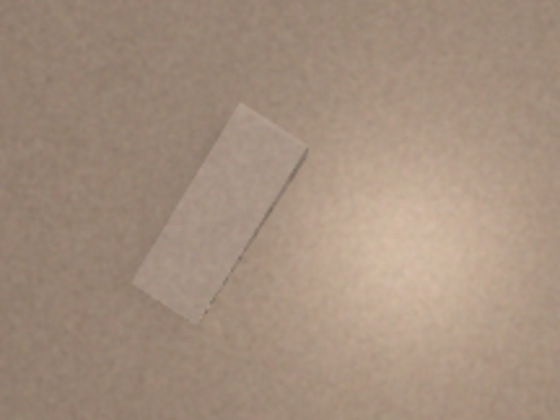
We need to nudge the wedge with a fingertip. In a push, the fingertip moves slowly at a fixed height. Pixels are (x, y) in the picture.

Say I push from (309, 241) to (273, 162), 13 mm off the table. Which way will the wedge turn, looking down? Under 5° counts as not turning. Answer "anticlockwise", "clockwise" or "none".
anticlockwise
